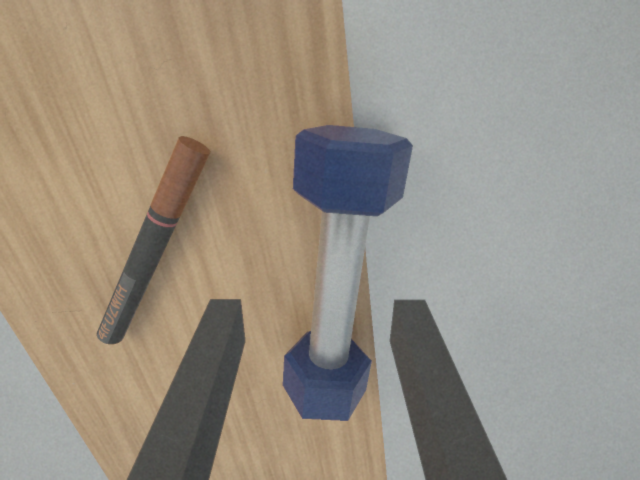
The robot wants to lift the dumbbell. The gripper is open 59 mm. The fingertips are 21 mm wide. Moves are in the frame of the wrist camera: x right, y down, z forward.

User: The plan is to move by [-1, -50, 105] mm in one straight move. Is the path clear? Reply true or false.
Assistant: false

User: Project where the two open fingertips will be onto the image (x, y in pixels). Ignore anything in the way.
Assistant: [275, 212] and [360, 212]

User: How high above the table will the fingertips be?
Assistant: -41 mm

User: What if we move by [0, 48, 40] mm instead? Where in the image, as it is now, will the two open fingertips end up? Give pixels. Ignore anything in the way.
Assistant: [260, 395] and [375, 395]
